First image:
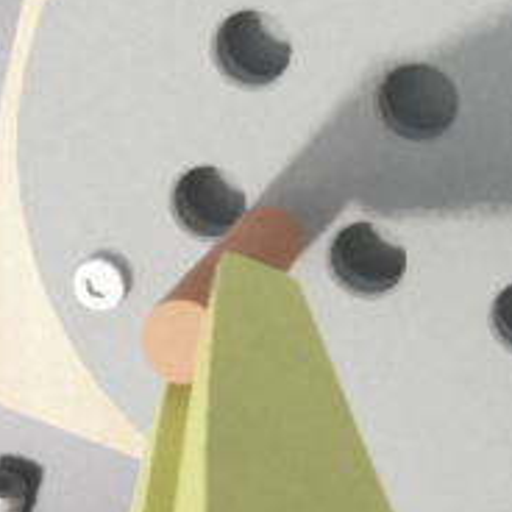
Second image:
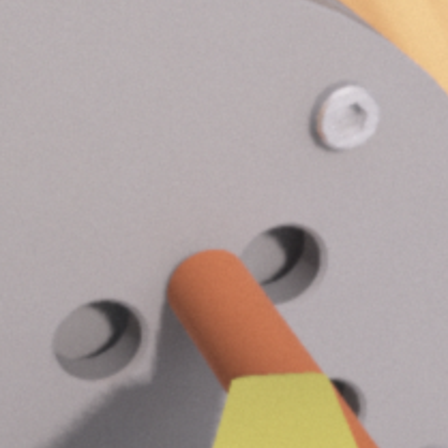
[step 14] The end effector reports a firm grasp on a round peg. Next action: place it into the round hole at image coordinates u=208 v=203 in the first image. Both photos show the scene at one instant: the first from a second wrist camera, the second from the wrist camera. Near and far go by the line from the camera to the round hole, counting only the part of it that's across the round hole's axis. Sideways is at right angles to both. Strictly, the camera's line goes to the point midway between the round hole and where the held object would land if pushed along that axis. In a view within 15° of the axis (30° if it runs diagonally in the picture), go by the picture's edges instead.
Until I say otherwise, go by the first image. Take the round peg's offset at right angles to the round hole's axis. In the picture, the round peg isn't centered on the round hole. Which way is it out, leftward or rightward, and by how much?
Rightward, 7 mm
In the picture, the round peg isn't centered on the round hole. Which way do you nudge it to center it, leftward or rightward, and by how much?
Leftward, 7 mm
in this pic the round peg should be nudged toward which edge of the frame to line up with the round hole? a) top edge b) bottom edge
a
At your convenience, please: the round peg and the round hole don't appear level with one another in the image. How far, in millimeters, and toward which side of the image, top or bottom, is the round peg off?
Toward the bottom, 4 mm
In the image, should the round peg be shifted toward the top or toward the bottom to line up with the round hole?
Toward the top
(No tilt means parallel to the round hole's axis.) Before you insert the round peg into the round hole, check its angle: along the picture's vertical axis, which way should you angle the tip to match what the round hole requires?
Up
